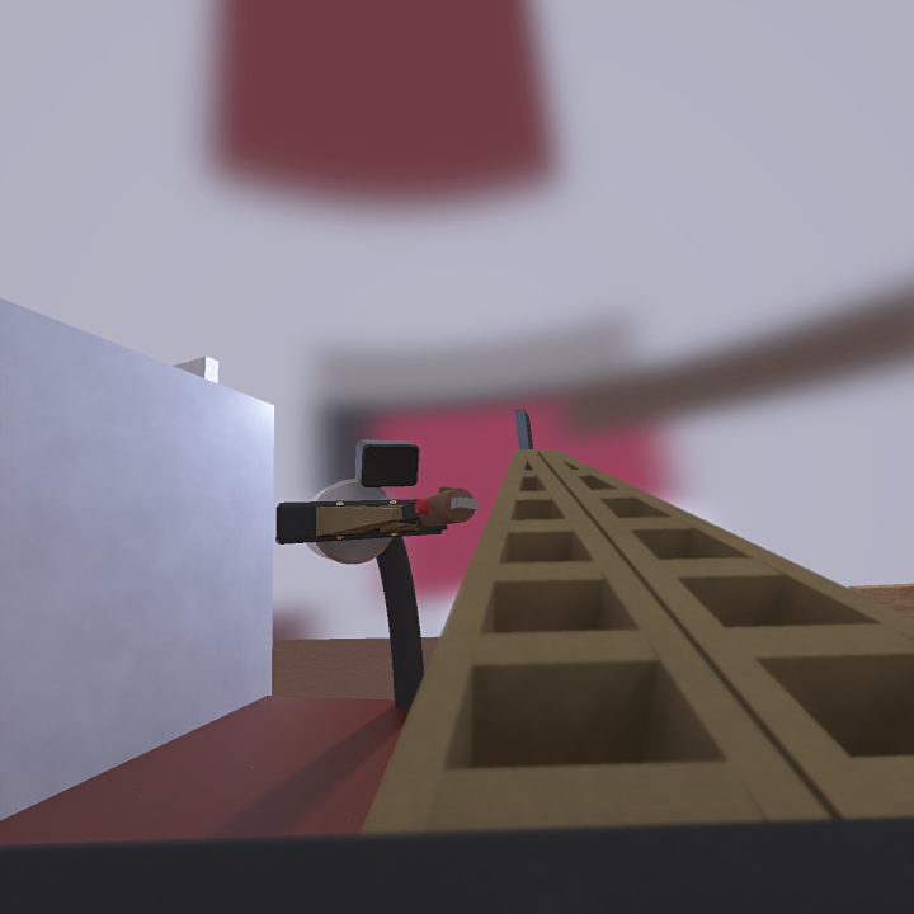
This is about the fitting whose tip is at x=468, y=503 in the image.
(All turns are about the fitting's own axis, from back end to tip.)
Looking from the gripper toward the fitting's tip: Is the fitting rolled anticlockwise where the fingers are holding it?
Yes
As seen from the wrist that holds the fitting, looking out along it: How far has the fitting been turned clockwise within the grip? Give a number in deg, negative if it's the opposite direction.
-9
